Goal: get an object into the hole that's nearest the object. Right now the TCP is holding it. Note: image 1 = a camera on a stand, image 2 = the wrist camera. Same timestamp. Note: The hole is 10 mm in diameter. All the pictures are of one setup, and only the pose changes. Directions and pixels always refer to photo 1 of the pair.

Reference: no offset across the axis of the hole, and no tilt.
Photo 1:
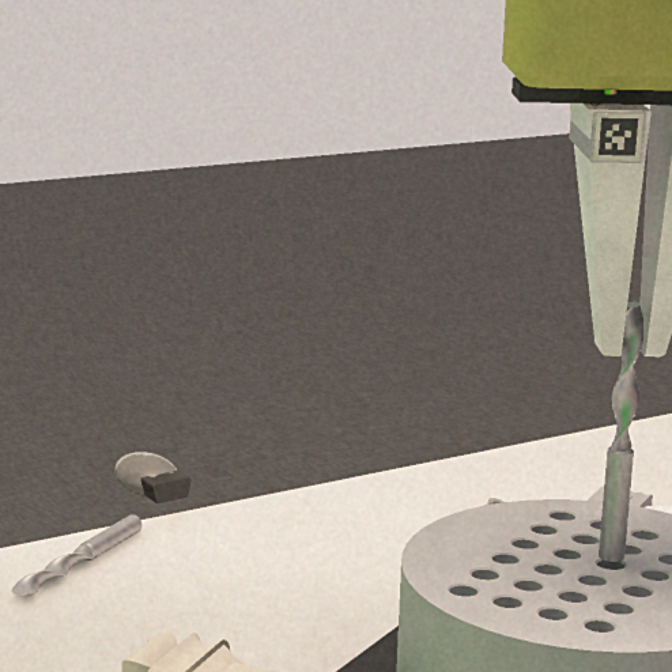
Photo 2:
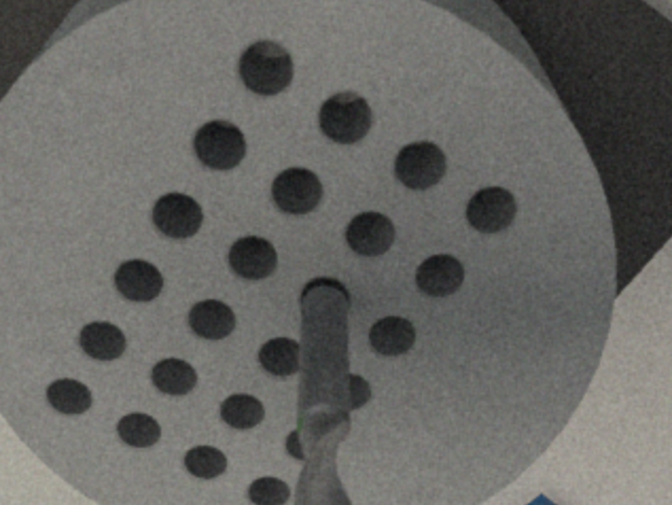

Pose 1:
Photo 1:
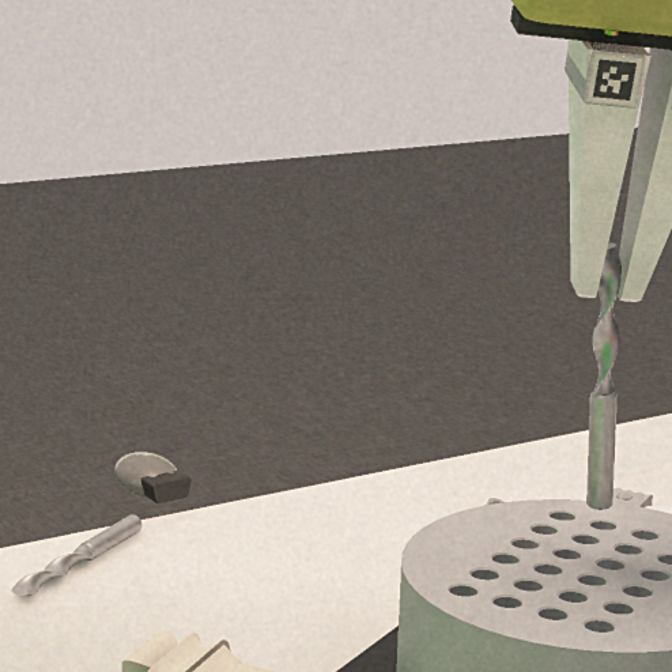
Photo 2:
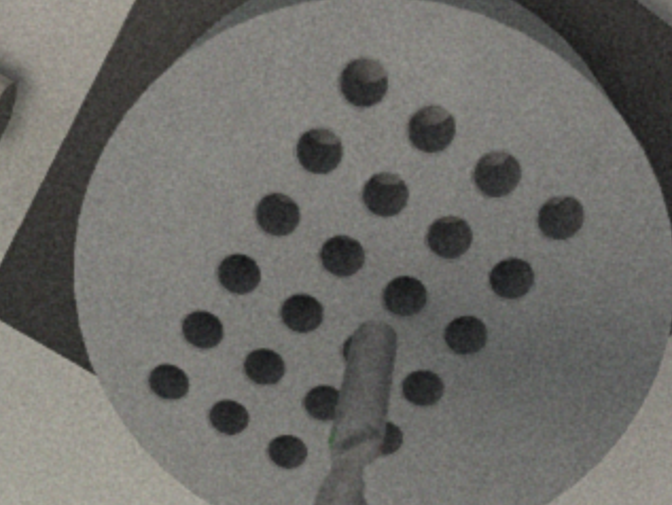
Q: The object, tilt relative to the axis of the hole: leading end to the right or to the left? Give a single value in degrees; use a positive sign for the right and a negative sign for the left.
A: +2
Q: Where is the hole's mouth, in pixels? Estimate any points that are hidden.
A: (610, 563)

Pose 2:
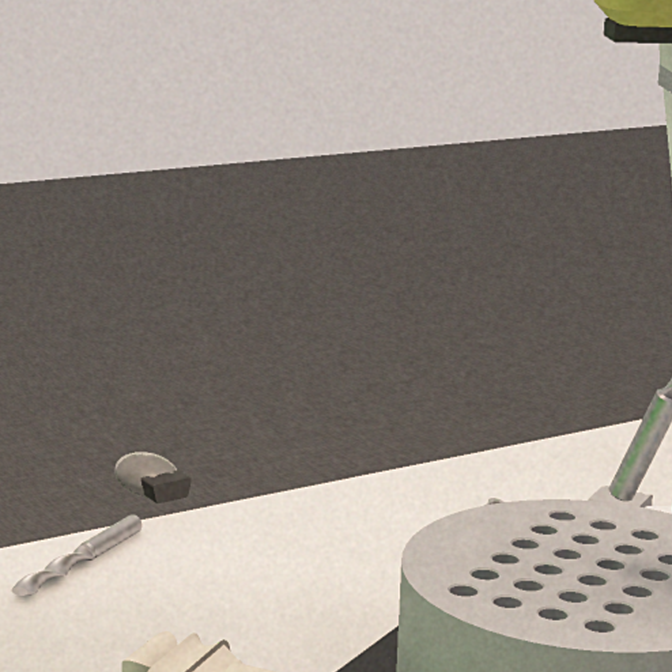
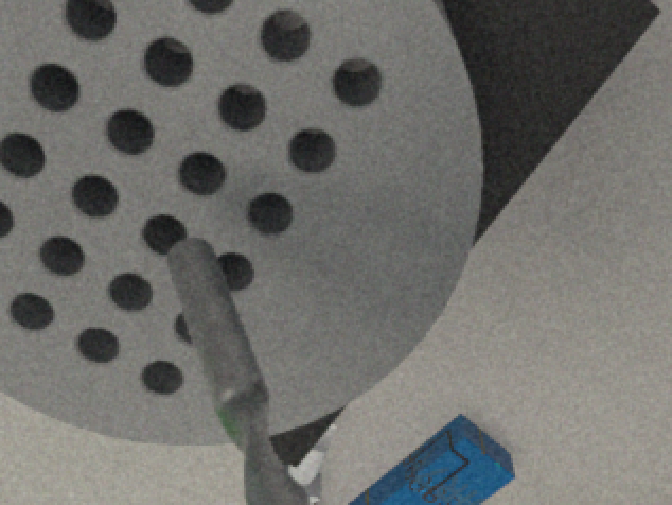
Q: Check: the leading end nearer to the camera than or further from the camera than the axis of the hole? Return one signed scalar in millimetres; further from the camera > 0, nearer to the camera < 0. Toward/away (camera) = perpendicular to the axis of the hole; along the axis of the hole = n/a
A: -4.3
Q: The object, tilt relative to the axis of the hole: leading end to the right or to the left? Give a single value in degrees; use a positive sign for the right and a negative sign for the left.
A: -19
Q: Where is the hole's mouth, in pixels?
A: (610, 563)

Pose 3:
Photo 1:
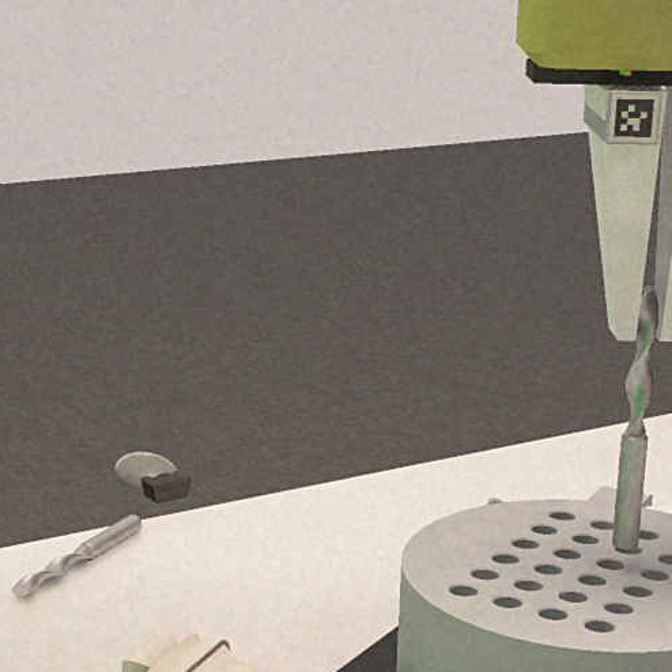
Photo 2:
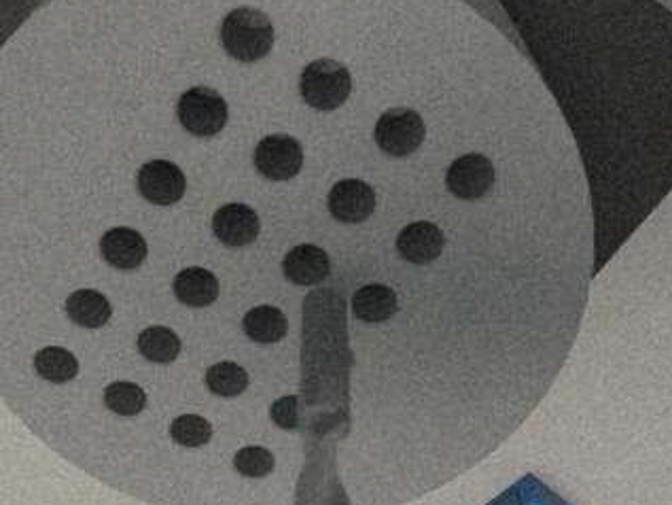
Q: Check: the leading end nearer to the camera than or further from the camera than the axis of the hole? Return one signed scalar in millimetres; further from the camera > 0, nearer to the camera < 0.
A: -3.2
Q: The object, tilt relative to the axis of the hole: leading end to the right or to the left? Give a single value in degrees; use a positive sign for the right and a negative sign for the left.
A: 0
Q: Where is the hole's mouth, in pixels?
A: (610, 563)

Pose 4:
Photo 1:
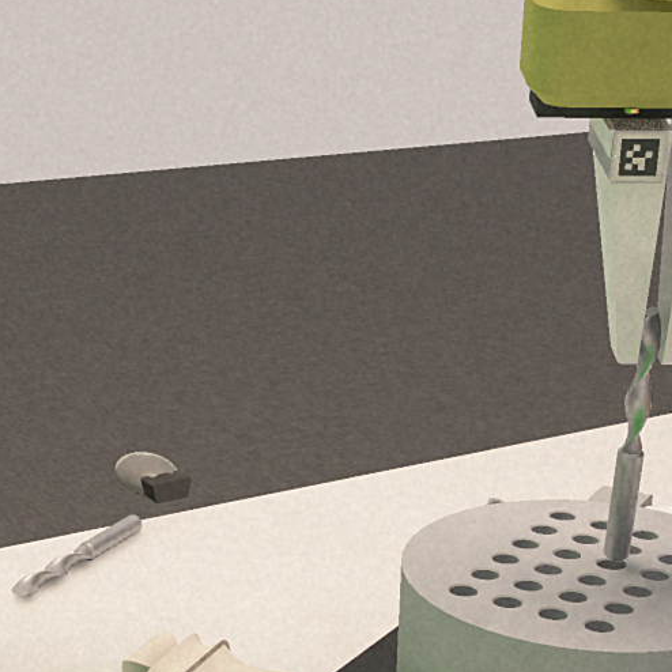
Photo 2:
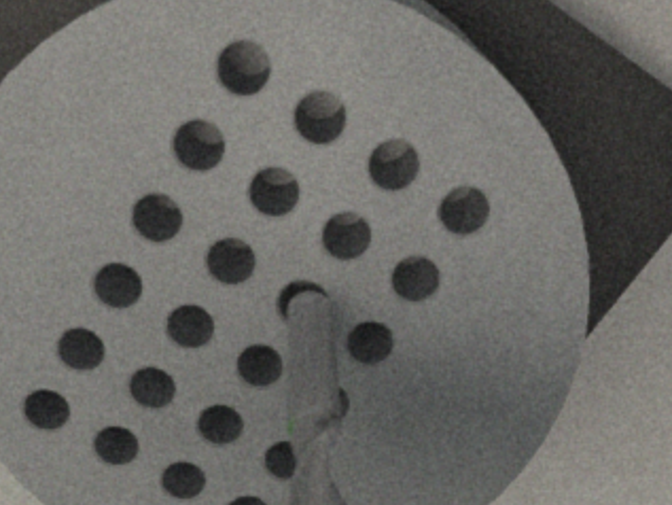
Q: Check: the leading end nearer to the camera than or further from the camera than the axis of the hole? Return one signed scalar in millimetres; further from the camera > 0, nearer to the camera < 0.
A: +0.4
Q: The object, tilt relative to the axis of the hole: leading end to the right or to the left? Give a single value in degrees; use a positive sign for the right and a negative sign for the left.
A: -3
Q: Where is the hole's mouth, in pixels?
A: (610, 563)
